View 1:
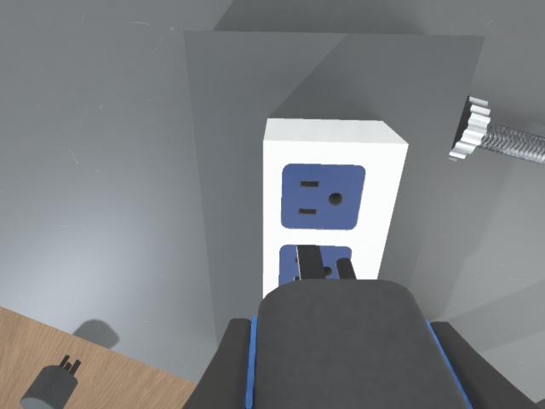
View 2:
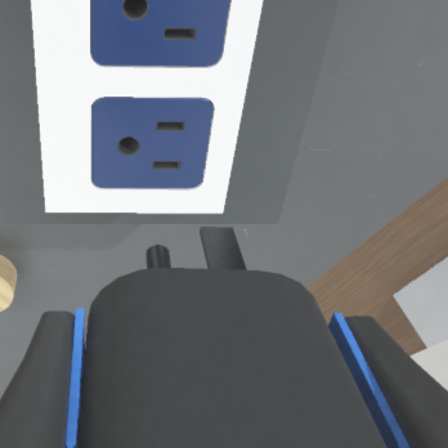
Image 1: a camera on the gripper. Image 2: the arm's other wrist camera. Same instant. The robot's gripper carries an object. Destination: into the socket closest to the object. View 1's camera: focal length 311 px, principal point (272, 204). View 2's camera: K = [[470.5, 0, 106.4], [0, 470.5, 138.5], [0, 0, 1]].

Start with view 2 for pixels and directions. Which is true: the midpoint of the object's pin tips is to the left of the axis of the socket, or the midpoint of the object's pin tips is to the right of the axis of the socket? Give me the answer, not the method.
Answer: right
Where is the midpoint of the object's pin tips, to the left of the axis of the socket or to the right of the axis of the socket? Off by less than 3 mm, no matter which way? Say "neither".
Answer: right
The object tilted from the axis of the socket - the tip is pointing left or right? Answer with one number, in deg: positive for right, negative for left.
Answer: 1
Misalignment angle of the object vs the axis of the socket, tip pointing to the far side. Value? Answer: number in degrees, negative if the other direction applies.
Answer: 5
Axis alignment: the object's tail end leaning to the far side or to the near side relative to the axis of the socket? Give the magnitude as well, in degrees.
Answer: near side, 5°
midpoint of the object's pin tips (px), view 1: (323, 262)
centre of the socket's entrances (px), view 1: (321, 198)
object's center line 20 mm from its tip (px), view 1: (335, 320)
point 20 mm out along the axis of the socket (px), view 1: (327, 225)
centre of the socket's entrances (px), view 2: (149, 146)
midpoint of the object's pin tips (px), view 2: (186, 253)
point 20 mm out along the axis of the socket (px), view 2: (157, 191)
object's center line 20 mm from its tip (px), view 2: (201, 334)
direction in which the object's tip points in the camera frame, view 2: [0.03, -0.46, 0.89]
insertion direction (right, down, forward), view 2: [-0.01, -0.53, 0.85]
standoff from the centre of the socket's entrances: 40.2 mm
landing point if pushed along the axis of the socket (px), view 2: (163, 146)
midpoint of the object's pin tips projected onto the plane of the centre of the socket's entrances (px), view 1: (312, 198)
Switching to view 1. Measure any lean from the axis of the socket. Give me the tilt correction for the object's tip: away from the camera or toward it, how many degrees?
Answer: Away from the camera, 5°
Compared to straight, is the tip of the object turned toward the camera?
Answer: Yes
